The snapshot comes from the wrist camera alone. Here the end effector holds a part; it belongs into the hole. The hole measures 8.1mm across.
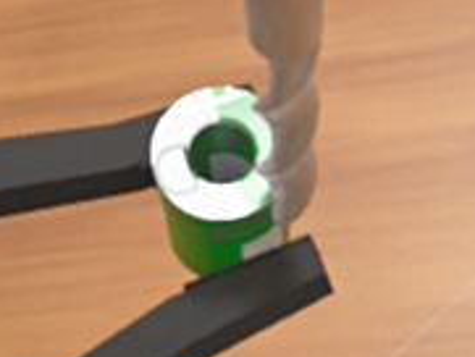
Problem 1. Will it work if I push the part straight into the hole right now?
No. Shift the part 7.2 mm left and 6.4 mm farther from the camera. Then guide it straight in.
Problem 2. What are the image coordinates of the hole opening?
x=221, y=151
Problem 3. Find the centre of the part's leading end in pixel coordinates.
x=286, y=199
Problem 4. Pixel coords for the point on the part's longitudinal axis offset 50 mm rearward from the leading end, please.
x=283, y=7
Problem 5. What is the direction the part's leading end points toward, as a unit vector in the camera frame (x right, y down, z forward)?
[0.04, 0.48, 0.87]
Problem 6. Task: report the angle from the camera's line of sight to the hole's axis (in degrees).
22 degrees
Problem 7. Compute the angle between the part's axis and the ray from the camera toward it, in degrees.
20 degrees
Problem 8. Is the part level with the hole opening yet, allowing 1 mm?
yes
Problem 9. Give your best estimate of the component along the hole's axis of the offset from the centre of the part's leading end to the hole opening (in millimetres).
0.1 mm
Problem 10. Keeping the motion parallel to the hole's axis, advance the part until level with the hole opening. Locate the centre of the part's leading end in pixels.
x=286, y=200
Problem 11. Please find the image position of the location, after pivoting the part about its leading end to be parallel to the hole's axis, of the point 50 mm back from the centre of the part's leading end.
x=283, y=7
